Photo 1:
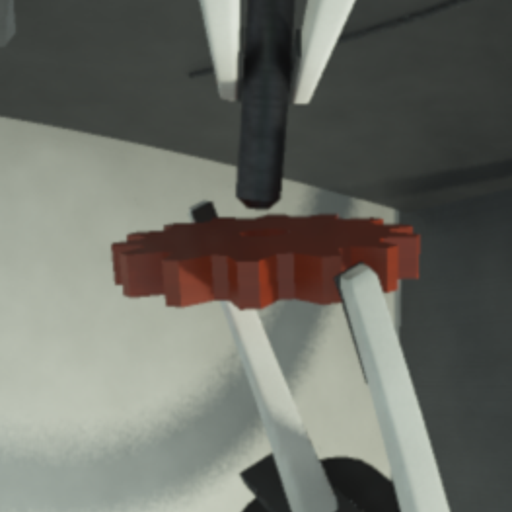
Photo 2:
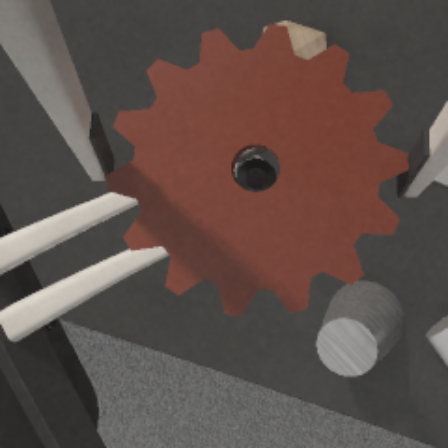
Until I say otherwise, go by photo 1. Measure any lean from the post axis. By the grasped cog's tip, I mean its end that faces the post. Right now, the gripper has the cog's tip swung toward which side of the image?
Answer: Left

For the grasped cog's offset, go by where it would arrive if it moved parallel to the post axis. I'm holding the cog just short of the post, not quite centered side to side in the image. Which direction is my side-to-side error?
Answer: Rightward.

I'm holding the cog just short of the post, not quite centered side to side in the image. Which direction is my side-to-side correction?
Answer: Leftward.

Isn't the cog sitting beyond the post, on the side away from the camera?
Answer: Yes

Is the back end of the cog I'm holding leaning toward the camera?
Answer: Yes.

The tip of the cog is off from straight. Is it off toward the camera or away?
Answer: away
